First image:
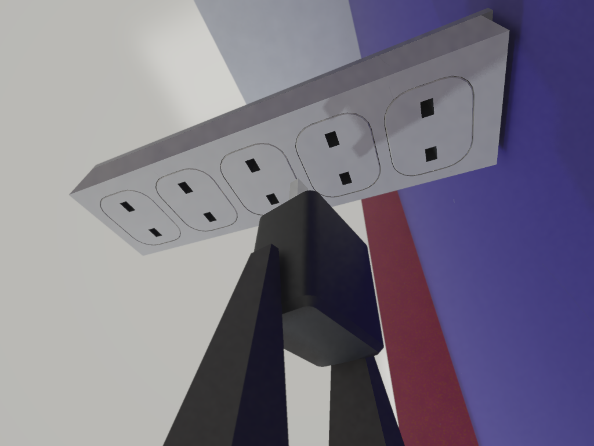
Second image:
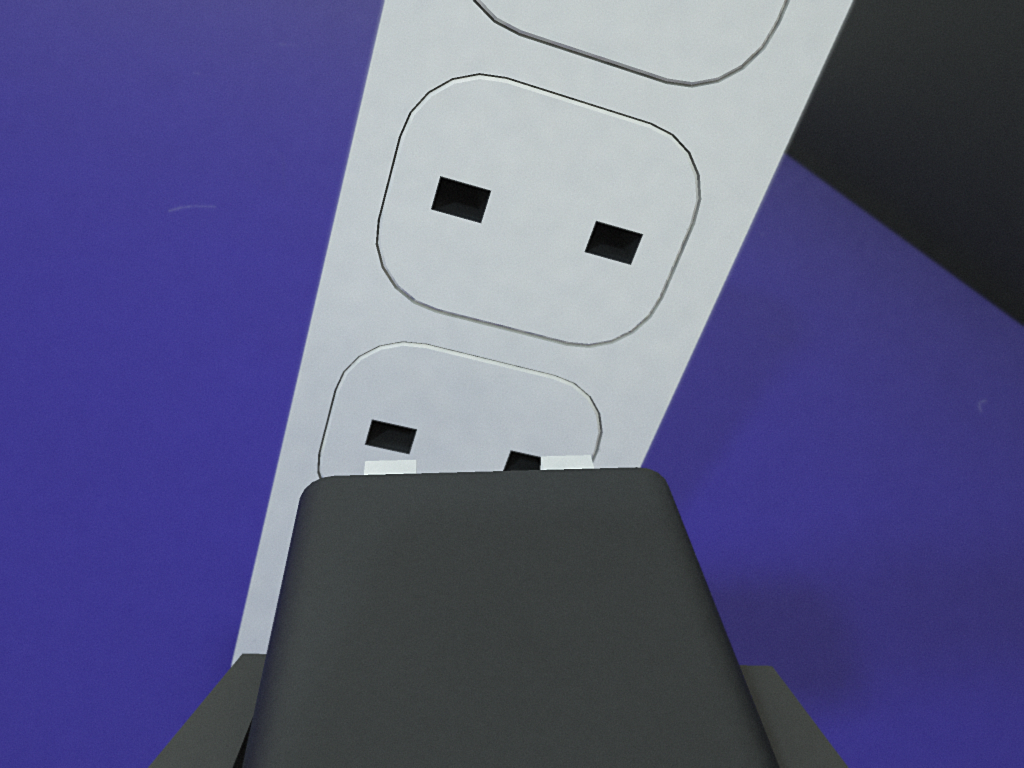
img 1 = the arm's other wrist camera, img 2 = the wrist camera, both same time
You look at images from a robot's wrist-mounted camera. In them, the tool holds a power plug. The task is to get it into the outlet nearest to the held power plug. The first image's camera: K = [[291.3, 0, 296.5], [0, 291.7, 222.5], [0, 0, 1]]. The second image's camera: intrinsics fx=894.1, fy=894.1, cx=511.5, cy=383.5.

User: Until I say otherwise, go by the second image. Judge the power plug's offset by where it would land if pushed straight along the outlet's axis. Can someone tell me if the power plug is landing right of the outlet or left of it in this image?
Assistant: It's landing right of it.
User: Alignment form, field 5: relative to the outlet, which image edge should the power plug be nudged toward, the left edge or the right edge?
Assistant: Left edge
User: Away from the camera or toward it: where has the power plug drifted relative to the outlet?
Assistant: Toward it
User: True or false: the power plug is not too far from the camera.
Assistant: True
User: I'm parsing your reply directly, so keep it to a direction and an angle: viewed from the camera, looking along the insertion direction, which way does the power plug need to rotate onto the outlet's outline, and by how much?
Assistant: clockwise 16°
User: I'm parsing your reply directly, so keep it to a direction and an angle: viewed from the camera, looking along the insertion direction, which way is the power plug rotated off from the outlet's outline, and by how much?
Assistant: counterclockwise 16°
